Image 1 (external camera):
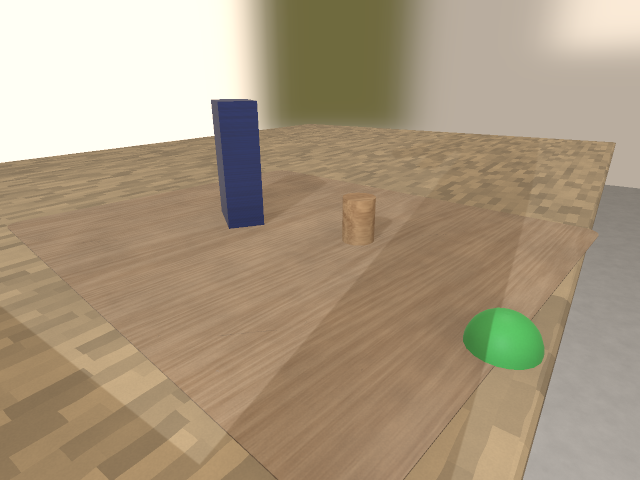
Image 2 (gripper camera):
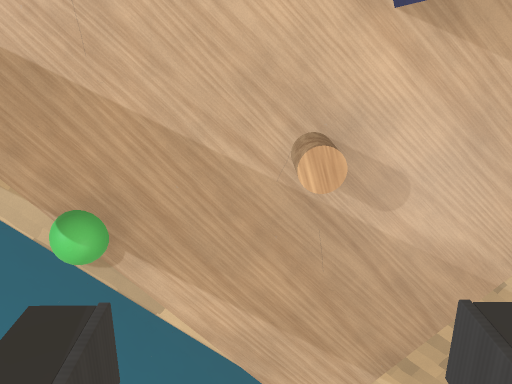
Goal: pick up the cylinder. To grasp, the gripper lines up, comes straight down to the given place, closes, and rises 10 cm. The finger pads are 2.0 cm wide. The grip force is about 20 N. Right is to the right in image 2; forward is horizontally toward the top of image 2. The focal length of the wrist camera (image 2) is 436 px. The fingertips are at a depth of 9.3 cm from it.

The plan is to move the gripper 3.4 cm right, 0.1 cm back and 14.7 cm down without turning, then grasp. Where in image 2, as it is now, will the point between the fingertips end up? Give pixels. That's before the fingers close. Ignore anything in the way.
(327, 163)

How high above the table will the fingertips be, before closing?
3.3 cm

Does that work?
Yes.

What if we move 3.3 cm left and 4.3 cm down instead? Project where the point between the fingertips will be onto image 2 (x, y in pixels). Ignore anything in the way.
(163, 251)

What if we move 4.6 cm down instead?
(272, 245)
